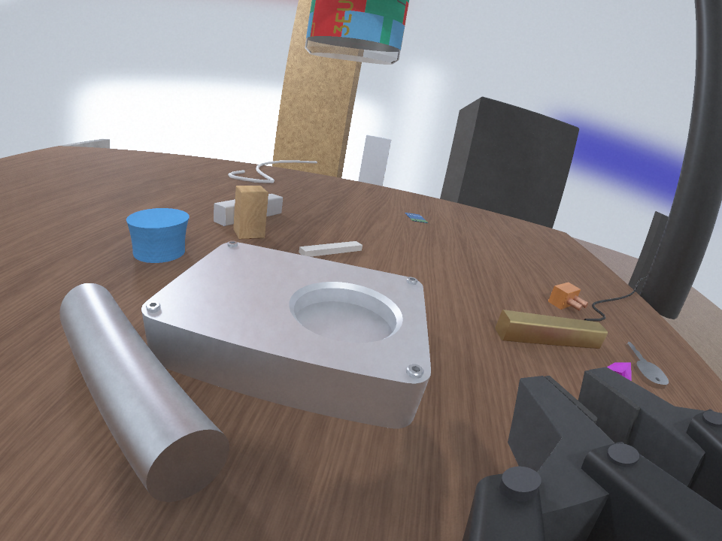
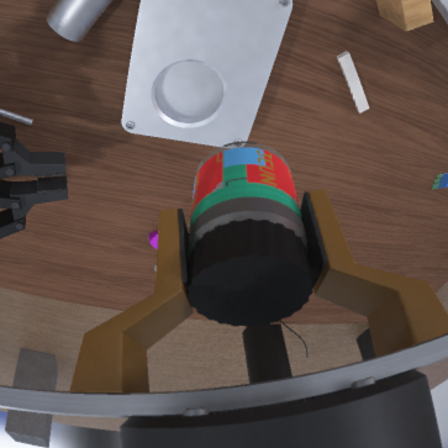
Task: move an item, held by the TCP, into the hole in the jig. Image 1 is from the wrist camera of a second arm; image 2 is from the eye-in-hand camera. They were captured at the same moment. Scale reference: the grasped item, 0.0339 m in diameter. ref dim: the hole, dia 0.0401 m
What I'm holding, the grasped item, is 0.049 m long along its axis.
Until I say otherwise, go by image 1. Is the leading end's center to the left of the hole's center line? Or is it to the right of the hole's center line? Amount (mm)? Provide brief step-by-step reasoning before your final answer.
Leading end at (351, 58), hole at (346, 308)
Gap along the axis ≈ 91.5 mm
Pushed straight in, it lands at (315, 285)
Its miss has a component of 33.7 px to the left
Scale that way ≈ 2.49 px/mm
Offset = 33.7 / 2.49 = 13.5 mm
Answer: Left, 13.5 mm
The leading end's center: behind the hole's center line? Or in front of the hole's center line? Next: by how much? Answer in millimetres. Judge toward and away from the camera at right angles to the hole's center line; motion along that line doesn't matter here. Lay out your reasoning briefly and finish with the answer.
Image 1: leading end at (351, 58), hole at (346, 308)
Image 2: leading end at (242, 179), hole at (189, 95)
Let g be the gap along the axis, d the offset away from image 1's camera, and s the offset to the right in image 1
s ≈ -13.6 mm
In image 1 it looks 86.2 mm out along the axis: 0.86 g + 0.5 d + 0.03 s = 86.2
In image 2 it looks 16.8 mm across the axis (right is positive): 0.99 d - 0.15 s = 16.8
Solving: g = 92.0 mm, d = 14.9 mm
Answer: Behind, 14.9 mm
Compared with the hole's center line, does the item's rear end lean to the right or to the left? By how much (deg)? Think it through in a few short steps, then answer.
Leading end at (351, 58)
20 mm back along its center line: (359, 7)
If it were straight, that would be at (360, 9)
The difference has a component of 1.4 px to the left
At about 2.8 px/mm, that's 1.4 / 2.8 = 0.5 mm
Its rear end leans asin(0.5 / 20) = 1° that way, so its leading end points to the right
Answer: Left, 1°
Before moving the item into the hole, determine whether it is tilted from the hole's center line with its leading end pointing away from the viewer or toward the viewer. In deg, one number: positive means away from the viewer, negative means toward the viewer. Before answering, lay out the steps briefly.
If it were straight, the item would be seen about 100° from end-on
It's seen about 94° from end-on
Its rear end leans 100 - 94 = 6° toward the viewer, so its leading end points away from the viewer
Answer: 6
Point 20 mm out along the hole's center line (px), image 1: (355, 260)
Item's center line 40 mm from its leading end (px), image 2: (248, 268)
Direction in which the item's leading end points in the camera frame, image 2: [0.03, -0.55, 0.83]
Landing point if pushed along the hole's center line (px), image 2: (218, 75)
